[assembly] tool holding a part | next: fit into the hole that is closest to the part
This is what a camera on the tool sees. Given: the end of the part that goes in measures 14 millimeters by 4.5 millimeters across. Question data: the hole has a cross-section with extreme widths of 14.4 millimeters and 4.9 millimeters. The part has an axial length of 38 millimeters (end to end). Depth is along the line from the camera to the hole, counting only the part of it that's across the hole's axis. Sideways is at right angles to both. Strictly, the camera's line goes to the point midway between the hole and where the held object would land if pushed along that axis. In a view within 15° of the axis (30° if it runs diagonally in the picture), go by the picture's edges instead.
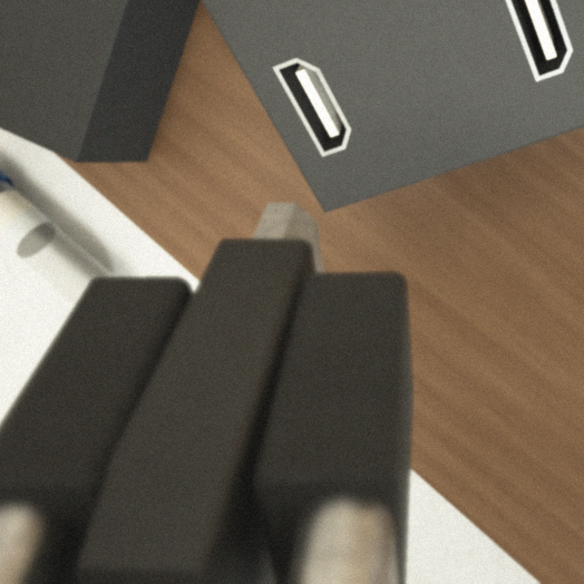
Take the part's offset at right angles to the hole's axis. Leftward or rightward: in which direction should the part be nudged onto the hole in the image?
Leftward
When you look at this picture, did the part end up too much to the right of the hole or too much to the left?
right
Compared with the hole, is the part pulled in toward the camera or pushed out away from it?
Pulled in
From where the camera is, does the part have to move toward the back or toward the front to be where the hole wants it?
back
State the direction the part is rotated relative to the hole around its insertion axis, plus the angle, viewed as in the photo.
clockwise, 21°
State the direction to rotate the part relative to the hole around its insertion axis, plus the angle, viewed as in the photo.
counterclockwise, 21°
